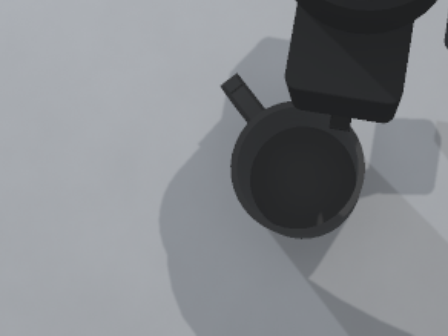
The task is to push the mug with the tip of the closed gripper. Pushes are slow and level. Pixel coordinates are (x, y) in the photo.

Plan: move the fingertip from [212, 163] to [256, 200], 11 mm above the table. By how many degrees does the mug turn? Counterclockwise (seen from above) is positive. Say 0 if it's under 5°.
18
